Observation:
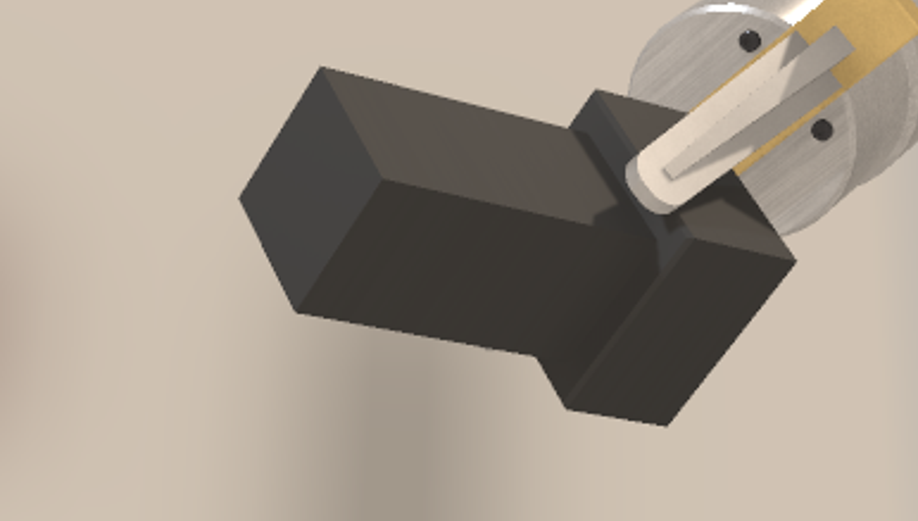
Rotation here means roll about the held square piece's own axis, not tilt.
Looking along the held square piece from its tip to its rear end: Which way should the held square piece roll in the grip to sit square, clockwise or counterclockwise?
Clockwise
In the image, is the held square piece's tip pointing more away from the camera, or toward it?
Toward
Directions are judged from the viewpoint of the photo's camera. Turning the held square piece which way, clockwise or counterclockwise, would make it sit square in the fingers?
Clockwise
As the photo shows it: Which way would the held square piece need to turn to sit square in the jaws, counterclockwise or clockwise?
Clockwise
